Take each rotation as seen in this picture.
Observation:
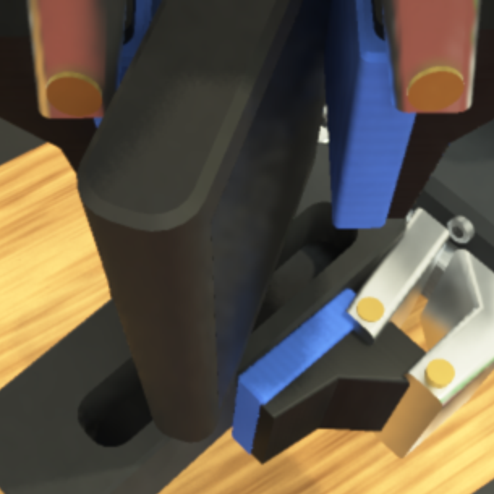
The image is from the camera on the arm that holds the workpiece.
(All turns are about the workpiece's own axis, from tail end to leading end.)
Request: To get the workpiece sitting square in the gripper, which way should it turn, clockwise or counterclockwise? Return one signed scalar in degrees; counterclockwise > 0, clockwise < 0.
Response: 19
